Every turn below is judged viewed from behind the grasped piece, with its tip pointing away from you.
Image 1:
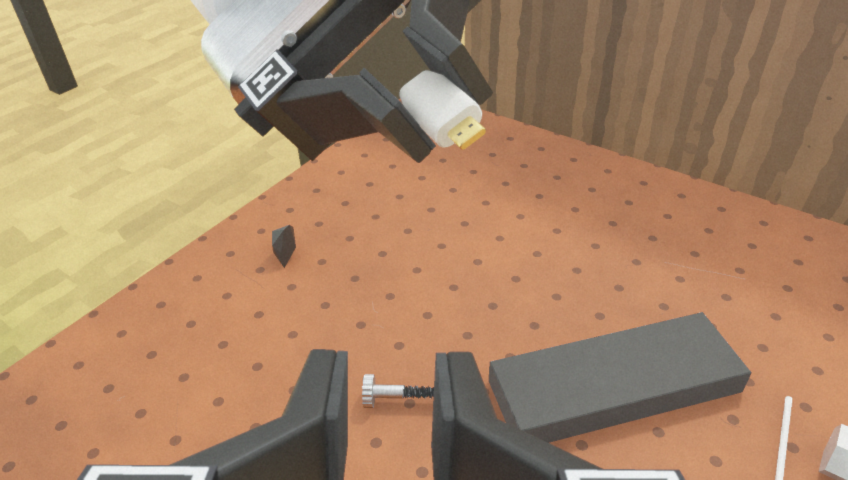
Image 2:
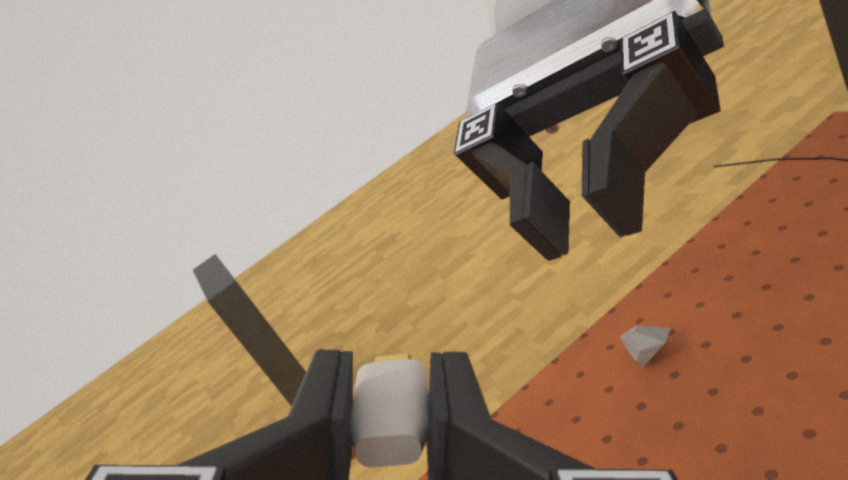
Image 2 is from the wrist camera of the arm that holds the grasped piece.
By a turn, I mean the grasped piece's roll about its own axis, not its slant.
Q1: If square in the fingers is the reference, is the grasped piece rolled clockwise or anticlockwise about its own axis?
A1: anticlockwise
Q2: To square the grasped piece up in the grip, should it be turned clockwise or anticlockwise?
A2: clockwise
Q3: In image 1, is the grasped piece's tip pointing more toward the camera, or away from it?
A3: toward
